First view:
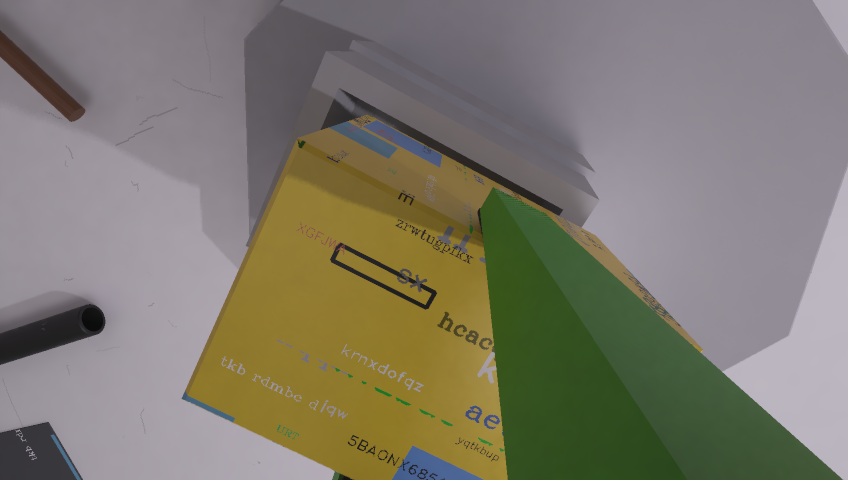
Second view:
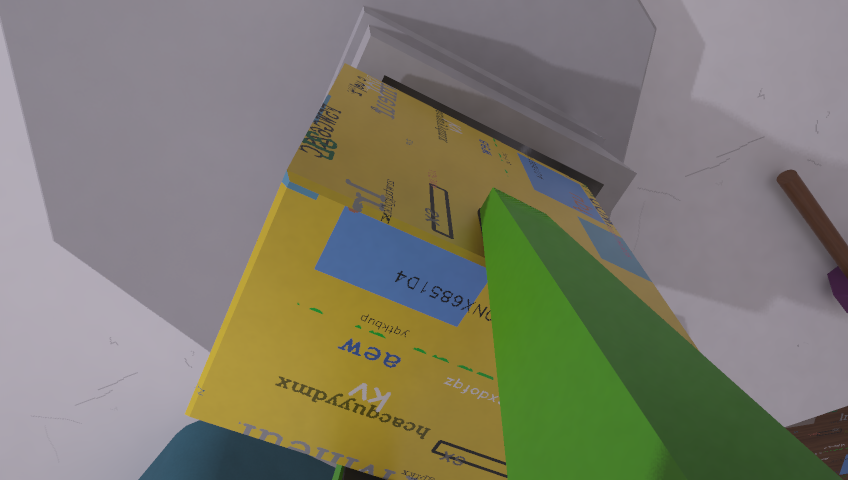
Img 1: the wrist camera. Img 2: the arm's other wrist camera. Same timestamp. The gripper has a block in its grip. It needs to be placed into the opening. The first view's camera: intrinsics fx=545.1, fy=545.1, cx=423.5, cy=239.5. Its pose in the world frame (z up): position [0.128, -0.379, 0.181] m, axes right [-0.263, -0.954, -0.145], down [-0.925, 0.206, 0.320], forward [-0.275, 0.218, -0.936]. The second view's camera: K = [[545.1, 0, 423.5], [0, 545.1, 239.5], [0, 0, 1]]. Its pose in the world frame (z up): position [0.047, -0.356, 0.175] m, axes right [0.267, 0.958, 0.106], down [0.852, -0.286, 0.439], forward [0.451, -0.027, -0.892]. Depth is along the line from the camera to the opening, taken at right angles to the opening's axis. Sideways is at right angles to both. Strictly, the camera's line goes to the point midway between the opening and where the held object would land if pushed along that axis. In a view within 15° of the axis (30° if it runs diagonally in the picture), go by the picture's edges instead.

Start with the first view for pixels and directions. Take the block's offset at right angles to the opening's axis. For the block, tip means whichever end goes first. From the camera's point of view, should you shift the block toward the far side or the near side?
The near side

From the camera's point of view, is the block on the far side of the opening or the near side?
The far side

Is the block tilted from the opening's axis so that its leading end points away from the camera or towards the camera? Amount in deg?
away, 5°

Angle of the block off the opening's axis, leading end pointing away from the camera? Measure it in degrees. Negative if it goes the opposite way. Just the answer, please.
+5

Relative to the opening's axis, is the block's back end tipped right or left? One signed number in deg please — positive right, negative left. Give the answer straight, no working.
+4

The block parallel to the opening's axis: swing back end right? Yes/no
no
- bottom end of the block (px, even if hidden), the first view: [441, 252]
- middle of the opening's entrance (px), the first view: [411, 224]
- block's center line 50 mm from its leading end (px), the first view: [431, 366]
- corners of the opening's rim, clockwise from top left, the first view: [338, 87], [563, 209], [475, 345], [273, 237]
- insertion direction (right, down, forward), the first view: [0.15, -0.32, 0.94]
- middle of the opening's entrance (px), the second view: [458, 210]
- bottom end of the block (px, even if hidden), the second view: [427, 205]
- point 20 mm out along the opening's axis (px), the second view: [475, 251]
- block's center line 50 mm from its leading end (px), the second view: [435, 372]
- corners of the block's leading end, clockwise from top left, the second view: [347, 67], [580, 185], [490, 312], [279, 224]
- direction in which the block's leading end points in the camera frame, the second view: [-0.01, -0.49, 0.87]
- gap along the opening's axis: 6 mm
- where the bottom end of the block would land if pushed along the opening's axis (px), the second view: [424, 194]
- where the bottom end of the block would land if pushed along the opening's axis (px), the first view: [444, 243]
